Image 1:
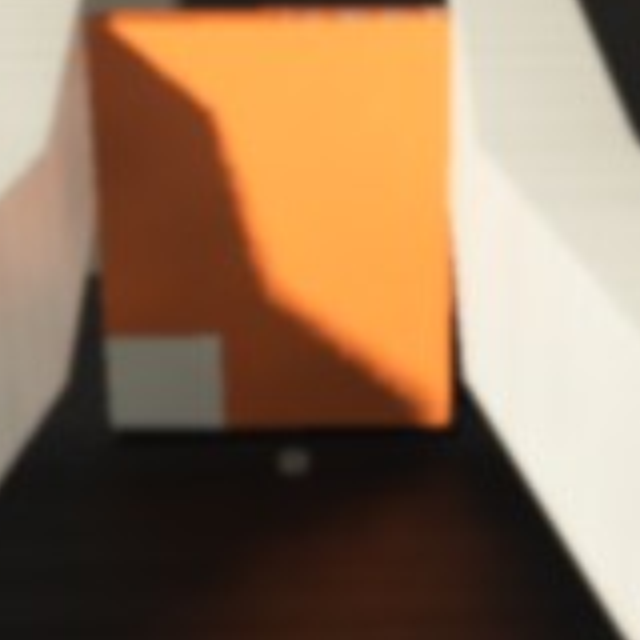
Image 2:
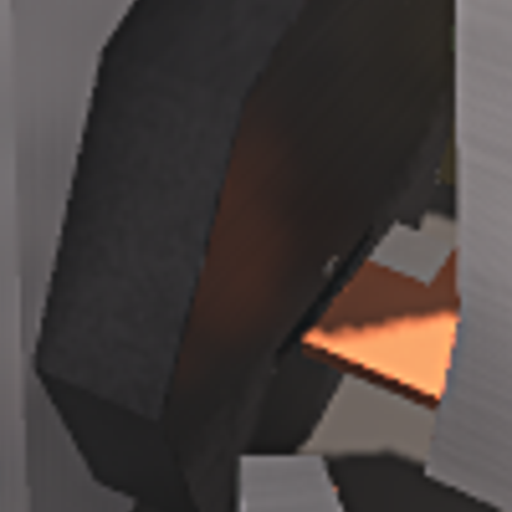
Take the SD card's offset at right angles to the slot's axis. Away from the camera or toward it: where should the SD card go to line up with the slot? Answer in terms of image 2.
Away from it
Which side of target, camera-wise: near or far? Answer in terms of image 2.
Near.
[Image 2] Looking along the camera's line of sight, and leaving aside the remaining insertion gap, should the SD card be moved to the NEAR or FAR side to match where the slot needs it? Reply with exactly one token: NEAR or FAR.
FAR
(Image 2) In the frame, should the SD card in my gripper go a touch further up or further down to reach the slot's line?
down
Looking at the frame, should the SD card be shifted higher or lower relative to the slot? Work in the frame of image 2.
Lower
